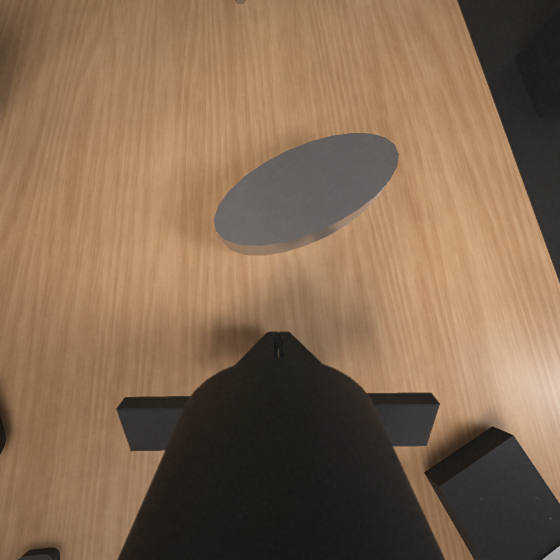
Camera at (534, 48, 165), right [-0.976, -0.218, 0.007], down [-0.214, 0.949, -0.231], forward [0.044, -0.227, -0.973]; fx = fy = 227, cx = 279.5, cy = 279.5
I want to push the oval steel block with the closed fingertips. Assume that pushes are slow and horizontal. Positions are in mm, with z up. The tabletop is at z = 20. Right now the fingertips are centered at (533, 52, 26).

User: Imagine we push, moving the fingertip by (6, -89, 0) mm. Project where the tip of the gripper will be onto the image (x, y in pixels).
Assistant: (298, 207)

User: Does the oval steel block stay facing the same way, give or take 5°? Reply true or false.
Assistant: false
